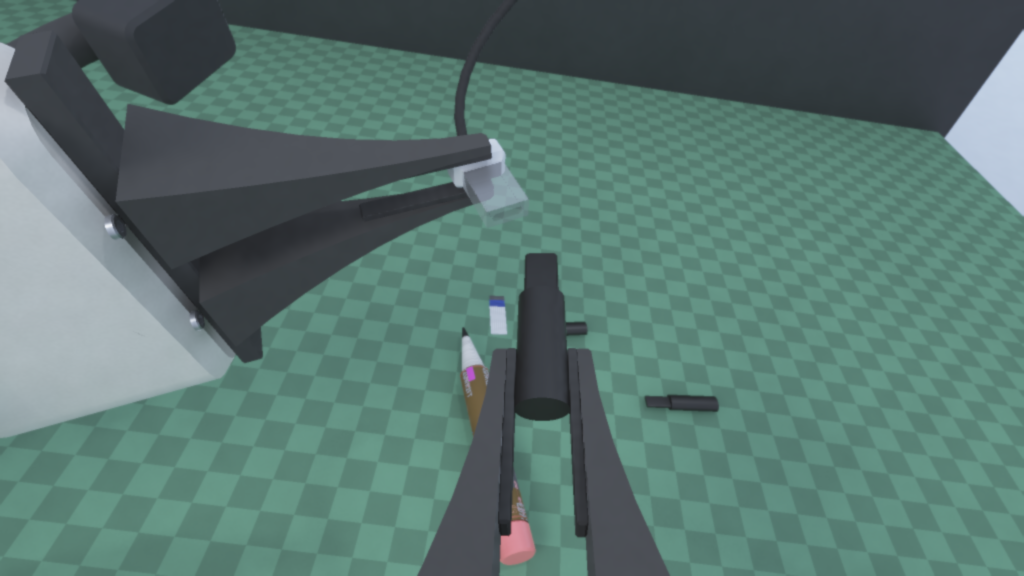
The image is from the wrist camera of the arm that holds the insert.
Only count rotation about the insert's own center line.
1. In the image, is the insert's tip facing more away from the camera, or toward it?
Away
